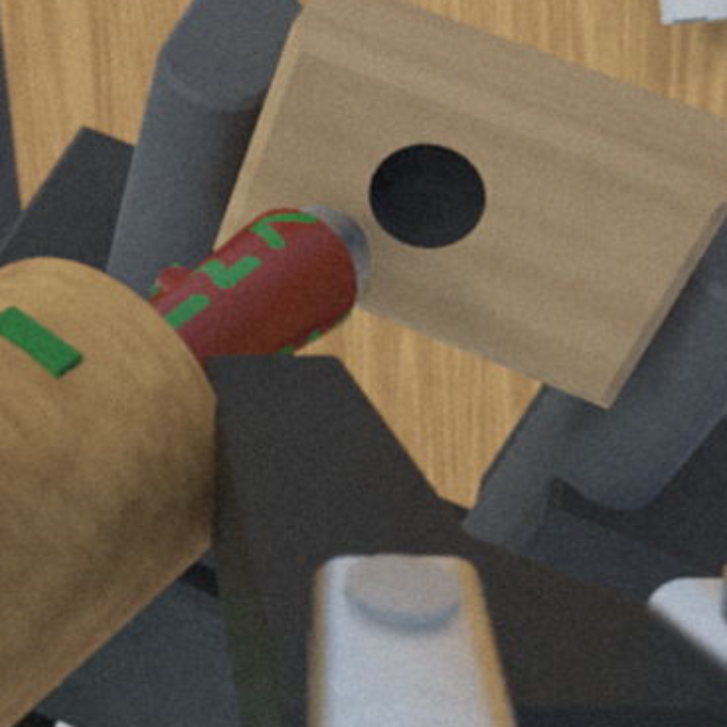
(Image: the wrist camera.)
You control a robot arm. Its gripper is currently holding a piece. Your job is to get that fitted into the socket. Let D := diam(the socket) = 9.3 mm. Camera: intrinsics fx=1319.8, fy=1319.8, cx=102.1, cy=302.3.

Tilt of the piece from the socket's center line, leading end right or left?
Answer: Right
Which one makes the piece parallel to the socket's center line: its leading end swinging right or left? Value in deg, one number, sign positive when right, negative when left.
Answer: -19.1
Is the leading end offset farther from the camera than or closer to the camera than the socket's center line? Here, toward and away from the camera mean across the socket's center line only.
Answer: Farther
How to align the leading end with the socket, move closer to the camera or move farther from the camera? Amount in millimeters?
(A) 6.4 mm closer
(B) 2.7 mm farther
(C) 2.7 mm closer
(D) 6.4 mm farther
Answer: A
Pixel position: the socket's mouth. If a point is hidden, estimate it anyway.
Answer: (426, 197)
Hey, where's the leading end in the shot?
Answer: (328, 249)
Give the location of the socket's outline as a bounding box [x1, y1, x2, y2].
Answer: [368, 143, 486, 248]
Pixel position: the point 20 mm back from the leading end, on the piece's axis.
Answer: (190, 347)
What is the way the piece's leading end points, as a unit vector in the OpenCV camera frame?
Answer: [0.62, -0.38, 0.69]
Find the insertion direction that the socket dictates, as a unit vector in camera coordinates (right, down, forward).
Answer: [0.33, -0.48, 0.81]
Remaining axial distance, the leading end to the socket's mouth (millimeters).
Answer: 2.0 mm
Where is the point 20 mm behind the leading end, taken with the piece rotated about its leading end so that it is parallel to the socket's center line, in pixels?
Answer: (275, 376)
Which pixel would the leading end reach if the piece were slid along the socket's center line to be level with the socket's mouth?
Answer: (333, 239)
